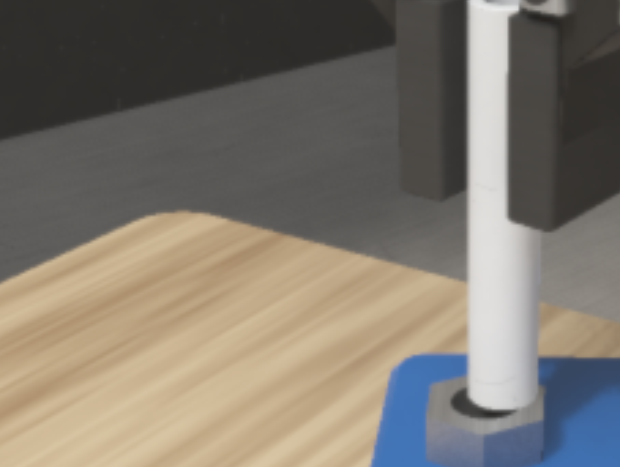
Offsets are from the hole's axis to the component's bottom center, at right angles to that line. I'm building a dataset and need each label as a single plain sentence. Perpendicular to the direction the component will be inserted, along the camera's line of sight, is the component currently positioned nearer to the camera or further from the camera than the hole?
It is positioned further from the camera.
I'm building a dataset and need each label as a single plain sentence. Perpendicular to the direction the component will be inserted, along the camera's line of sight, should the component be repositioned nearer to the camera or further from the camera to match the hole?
It should be repositioned nearer to the camera.
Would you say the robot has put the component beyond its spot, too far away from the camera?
Yes
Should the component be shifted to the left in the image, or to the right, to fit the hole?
It should be shifted to the left.
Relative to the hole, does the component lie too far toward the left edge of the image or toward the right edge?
It lies too far toward the right edge.
